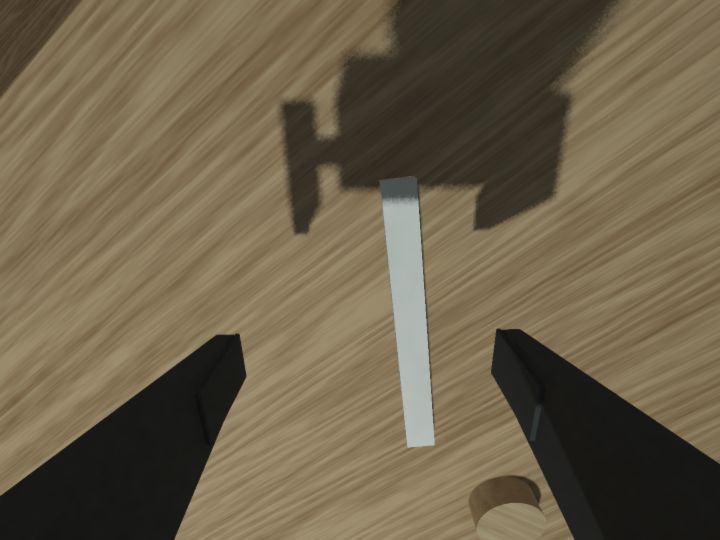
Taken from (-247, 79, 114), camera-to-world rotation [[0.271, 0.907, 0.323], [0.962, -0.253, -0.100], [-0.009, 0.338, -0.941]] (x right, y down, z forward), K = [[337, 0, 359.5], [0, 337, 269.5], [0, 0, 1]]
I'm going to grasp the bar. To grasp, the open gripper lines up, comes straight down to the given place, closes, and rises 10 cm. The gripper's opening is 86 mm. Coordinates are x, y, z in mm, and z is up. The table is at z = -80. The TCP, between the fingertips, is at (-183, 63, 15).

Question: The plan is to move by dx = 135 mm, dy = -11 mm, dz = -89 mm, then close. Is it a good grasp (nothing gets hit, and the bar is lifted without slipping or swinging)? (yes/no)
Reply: yes

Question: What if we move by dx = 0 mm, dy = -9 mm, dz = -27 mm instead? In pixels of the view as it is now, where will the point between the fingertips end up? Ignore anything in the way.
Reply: (346, 322)

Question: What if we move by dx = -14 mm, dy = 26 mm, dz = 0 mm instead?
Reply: (433, 297)
